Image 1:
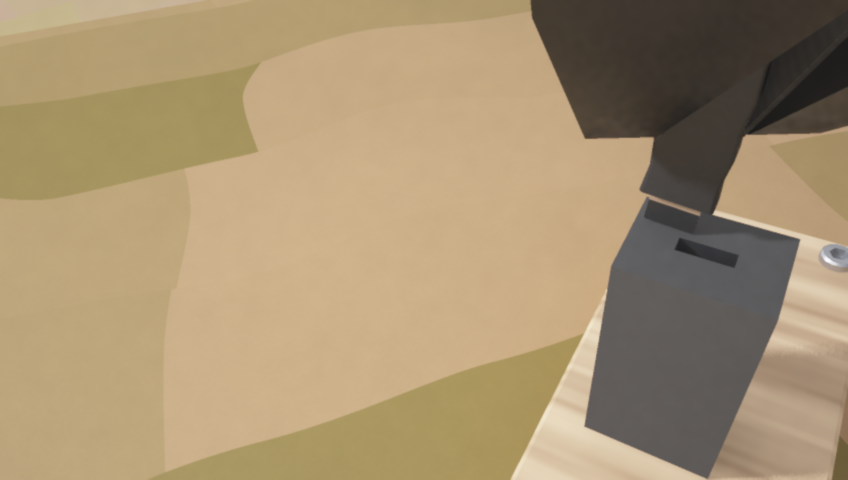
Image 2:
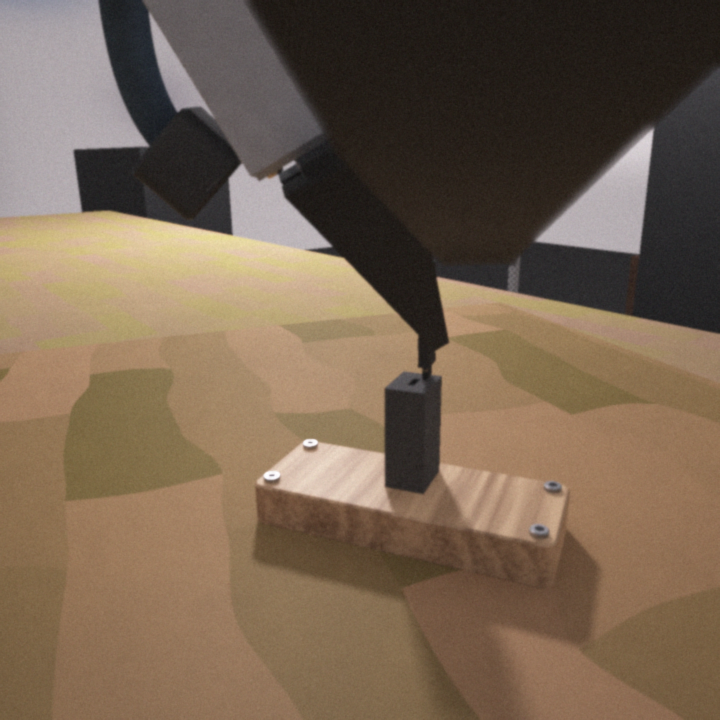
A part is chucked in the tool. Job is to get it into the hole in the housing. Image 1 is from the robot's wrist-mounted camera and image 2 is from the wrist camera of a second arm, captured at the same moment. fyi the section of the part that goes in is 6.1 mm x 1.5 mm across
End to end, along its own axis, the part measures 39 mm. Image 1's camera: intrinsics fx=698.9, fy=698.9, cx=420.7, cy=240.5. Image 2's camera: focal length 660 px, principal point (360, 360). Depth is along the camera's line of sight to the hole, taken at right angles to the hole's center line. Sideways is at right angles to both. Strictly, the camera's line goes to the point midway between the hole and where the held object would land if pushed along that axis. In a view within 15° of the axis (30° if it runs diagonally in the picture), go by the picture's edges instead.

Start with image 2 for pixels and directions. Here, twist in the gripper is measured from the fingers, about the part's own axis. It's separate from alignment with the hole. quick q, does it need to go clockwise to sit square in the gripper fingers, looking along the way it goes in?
no

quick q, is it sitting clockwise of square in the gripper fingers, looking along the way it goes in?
yes

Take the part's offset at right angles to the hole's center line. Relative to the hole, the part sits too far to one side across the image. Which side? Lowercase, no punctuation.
right

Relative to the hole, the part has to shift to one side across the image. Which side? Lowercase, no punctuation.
left

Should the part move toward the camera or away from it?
toward

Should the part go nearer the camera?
Yes

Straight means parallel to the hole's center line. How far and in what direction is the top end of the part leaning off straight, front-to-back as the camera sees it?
4° toward the camera

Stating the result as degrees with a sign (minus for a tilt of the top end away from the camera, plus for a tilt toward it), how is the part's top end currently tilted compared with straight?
+4°

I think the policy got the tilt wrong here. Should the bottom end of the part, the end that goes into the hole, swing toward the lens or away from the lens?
toward
